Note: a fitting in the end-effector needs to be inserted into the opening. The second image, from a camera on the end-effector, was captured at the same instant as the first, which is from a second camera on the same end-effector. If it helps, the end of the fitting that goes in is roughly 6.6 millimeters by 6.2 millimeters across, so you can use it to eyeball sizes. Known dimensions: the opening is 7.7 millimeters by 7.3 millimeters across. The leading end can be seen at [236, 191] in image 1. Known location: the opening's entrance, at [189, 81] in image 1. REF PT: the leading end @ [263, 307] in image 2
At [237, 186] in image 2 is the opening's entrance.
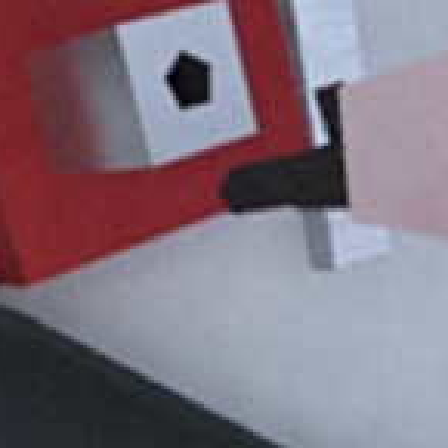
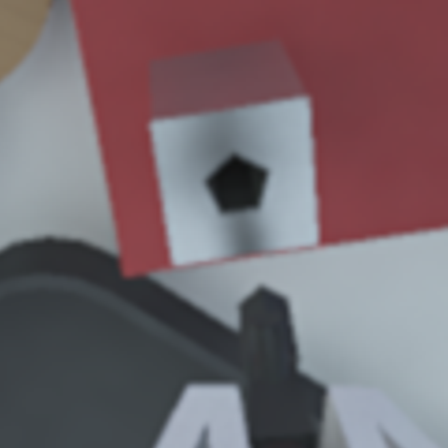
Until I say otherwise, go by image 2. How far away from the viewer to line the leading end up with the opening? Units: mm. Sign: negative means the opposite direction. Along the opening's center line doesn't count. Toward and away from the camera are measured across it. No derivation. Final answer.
-16
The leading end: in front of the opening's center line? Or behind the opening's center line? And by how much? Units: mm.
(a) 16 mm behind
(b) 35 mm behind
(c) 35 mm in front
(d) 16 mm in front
a
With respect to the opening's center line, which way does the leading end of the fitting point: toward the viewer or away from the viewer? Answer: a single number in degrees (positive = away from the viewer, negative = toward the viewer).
5
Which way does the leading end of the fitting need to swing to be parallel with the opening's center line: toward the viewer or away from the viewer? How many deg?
5° toward
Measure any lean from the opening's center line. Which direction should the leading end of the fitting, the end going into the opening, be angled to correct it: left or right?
left
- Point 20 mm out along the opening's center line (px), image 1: [284, 61]
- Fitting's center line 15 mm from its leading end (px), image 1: [302, 179]
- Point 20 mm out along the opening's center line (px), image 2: [253, 259]
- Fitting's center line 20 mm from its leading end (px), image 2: [273, 384]
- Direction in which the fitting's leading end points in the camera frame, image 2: [0.06, -0.49, 0.87]
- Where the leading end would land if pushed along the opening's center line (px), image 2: [262, 298]
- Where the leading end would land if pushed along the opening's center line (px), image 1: [227, 192]
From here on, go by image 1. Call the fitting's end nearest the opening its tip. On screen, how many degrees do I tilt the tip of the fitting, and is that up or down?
4°, up
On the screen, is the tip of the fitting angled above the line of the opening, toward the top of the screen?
No
